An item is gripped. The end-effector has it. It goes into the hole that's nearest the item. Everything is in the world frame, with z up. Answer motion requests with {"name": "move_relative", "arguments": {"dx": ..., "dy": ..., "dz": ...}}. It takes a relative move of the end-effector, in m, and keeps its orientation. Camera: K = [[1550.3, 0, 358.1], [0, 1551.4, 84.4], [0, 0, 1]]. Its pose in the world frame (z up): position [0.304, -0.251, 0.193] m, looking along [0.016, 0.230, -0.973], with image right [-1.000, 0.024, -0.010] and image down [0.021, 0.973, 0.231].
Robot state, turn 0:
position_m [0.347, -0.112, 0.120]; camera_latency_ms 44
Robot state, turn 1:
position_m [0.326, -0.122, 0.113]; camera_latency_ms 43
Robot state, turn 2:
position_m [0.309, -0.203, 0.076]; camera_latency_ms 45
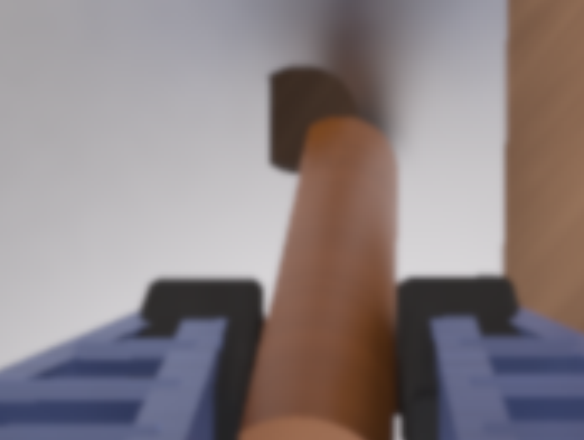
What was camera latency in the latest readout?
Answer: 45 ms
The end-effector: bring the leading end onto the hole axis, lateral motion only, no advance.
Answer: {"name": "move_relative", "arguments": {"dx": 0.005, "dy": -0.005, "dz": 0.000}}
